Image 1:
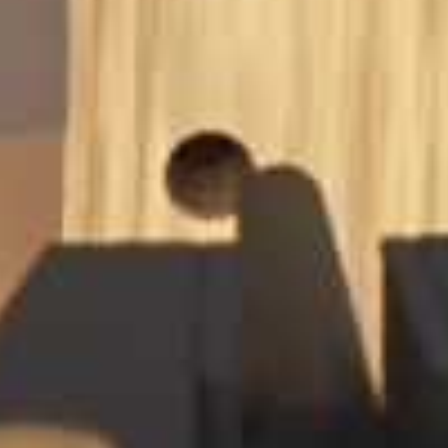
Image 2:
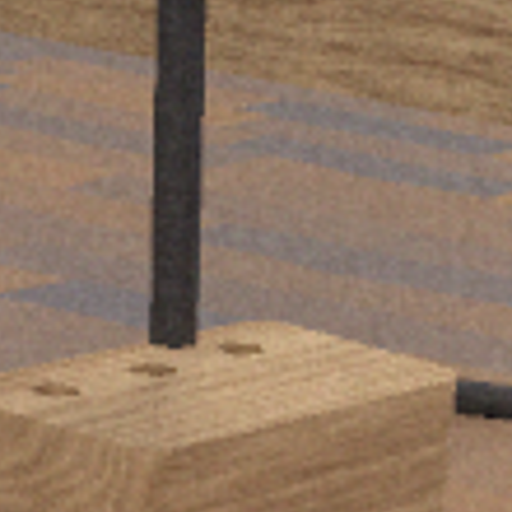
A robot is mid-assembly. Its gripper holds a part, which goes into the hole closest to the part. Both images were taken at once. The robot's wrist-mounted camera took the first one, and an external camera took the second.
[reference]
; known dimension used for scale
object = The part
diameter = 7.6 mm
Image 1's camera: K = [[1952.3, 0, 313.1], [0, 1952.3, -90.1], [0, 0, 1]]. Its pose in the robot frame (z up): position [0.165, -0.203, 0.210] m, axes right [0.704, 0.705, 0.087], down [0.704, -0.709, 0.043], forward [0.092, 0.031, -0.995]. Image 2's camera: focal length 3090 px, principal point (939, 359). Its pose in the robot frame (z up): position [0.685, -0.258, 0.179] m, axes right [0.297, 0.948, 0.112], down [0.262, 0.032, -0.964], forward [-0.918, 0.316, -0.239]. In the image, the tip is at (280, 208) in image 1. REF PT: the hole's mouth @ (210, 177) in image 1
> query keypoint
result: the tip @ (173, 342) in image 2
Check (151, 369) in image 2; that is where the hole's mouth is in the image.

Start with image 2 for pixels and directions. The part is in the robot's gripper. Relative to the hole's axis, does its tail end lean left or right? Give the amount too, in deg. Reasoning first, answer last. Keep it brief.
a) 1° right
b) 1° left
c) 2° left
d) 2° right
Tip at (173, 342)
50 mm back along its center line: (180, 31)
If it were straight, that would be at (190, 33)
The difference has a component of 9.8 px left
At about 6.61 px/mm, that's 9.8 / 6.61 = 1.5 mm
Its tail end leans asin(1.5 / 50) = 2° that way, so its tip points right
Answer: c
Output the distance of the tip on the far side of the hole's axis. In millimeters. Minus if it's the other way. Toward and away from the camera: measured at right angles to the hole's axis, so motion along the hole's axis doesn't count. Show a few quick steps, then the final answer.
Tip at (173, 342), hole at (151, 369)
Gap along the axis ≈ 5.9 mm
Pushed straight in, it lands at (171, 378)
Its miss has a component of 8.0 px towards the camera
Scale that way ≈ 1.64 px/mm
Offset = 8.0 / 1.64 = 4.9 mm
Answer: -4.9
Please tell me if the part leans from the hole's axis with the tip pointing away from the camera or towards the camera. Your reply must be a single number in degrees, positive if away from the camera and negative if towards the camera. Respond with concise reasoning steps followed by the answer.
If it were straight, the part would be seen about 75° from end-on
It's seen about 77° from end-on
Its tail end leans 77 - 75 = 2° away from the camera, so its tip points towards the camera
Answer: -2
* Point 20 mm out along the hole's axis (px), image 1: (218, 225)
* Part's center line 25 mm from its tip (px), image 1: (290, 277)
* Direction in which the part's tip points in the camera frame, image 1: [-0.04, -0.04, 1.00]
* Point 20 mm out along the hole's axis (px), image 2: (157, 248)
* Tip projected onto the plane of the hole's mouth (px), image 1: (275, 195)
